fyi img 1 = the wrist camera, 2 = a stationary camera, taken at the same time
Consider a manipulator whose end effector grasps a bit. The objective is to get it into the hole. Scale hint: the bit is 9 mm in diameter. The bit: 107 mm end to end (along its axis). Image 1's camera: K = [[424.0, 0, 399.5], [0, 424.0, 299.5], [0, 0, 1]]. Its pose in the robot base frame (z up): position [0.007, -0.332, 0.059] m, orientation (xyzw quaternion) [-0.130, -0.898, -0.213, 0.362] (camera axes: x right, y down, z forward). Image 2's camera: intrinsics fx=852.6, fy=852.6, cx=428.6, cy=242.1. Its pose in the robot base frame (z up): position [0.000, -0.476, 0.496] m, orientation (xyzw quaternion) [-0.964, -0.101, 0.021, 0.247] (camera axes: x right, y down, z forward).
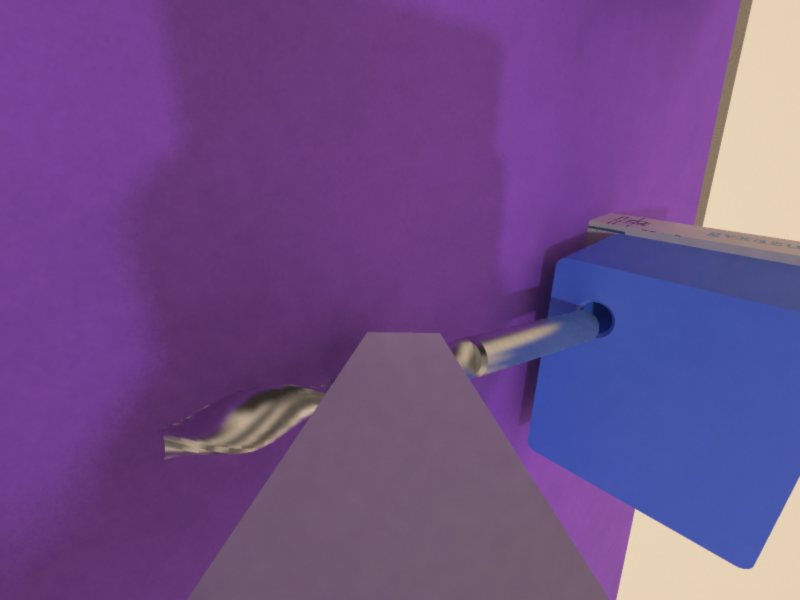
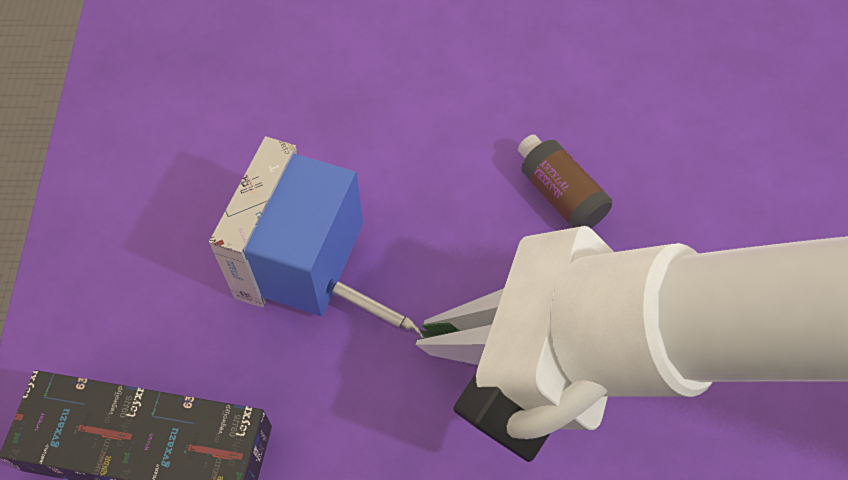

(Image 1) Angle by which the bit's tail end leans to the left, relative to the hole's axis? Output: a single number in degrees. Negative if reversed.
+7

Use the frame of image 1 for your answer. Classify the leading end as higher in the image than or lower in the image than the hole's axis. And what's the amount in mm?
Lower, 2 mm

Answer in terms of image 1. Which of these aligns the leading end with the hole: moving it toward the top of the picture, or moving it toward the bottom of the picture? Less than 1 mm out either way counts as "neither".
Up

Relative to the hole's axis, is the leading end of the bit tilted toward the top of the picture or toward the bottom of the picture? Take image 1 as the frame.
Down

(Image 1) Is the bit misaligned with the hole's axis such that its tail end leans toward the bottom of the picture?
No
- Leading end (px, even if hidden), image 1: (585, 325)
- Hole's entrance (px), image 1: (593, 318)
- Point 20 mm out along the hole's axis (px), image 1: (561, 342)
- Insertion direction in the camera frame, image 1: [0.71, -0.28, 0.65]
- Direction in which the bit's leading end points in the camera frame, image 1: [0.79, -0.11, 0.61]
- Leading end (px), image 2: (334, 287)
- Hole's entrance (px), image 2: (329, 287)
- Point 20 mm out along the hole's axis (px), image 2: (359, 296)
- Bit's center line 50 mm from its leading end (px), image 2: (405, 324)
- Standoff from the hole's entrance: 2 mm
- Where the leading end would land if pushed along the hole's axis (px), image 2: (330, 285)
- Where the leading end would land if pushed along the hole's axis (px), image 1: (588, 322)

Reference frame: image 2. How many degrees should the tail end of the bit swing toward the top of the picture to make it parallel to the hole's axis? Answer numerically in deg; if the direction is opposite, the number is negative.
+10

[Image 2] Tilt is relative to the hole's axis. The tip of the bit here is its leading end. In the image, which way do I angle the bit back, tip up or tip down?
Tip down

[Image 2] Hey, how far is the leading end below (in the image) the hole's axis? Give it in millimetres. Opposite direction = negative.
-1
